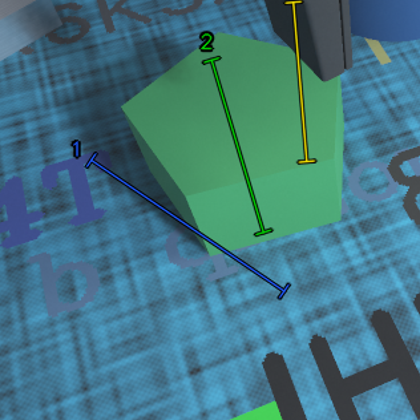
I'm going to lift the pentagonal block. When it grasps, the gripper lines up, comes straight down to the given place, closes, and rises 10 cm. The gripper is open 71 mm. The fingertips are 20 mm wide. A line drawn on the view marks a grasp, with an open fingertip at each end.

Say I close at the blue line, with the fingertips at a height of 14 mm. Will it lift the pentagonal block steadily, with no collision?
No.
